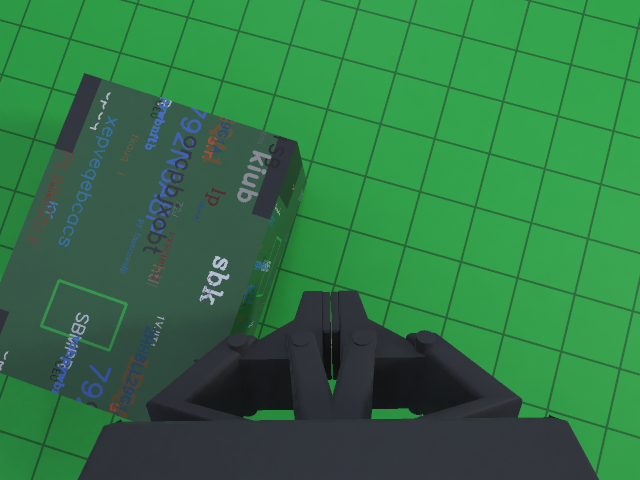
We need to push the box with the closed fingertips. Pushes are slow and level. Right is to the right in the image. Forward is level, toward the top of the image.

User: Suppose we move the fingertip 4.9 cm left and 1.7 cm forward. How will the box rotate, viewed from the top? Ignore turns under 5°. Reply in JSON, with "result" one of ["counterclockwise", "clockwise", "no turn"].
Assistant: {"result": "no turn"}

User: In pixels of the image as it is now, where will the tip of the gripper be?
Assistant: [166, 256]

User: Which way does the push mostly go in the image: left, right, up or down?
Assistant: left

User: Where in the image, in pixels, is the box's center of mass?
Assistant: [168, 255]

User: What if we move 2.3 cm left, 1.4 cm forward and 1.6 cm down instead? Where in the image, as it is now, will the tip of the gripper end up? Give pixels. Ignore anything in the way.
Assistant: [262, 270]

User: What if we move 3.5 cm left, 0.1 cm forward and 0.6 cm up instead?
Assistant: [206, 312]

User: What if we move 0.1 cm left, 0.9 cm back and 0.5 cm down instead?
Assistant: [327, 345]

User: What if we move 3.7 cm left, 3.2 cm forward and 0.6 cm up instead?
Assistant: [203, 204]

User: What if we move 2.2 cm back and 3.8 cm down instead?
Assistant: [330, 368]

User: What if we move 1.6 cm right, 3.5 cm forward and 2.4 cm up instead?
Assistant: [396, 178]

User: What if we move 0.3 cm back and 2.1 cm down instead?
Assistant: [330, 319]

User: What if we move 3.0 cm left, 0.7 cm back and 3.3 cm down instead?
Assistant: [249, 328]
